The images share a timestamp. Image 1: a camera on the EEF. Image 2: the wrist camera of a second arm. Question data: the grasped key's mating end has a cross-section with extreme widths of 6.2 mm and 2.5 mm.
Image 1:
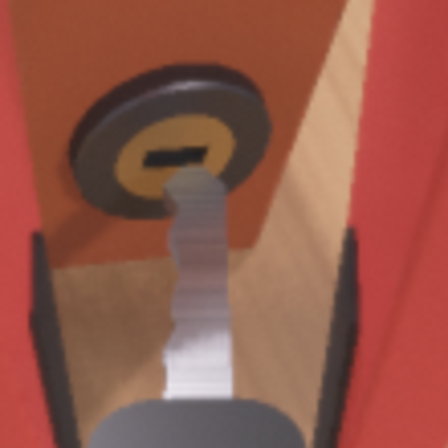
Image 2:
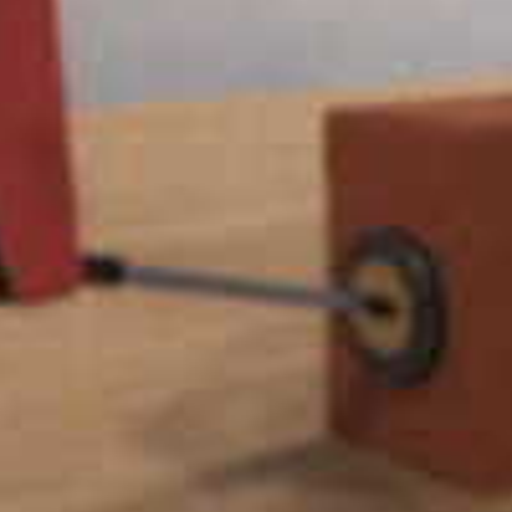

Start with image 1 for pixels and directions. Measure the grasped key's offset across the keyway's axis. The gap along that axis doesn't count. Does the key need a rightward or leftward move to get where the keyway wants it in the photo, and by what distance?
Leftward, 1.1 mm
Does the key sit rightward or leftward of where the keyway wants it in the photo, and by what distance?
Rightward, 1.1 mm
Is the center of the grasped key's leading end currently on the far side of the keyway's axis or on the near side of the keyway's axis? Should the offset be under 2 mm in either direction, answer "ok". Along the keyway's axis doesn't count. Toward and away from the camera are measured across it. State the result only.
ok
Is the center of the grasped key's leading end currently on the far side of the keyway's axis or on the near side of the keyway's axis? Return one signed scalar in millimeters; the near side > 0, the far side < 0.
+0.7
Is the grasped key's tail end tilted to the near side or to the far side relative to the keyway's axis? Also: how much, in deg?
18° to the near side
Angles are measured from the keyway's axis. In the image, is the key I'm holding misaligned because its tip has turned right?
Yes
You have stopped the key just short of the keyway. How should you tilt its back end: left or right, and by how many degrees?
Right, 11°
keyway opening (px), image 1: (175, 157)
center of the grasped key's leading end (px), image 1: (193, 176)
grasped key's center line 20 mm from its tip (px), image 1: (195, 314)
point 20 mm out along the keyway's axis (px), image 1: (230, 321)
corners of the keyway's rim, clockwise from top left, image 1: (145, 150), (209, 144), (203, 164), (140, 169)
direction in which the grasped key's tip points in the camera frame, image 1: [-0.01, -0.79, 0.61]
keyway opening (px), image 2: (380, 307)
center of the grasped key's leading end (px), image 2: (363, 304)
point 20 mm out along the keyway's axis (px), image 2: (253, 331)
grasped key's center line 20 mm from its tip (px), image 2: (215, 286)
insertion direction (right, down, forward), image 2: [0.81, -0.06, 0.58]
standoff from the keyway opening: 3.4 mm
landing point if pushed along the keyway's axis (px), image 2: (384, 300)
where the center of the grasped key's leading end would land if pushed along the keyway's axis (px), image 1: (184, 149)
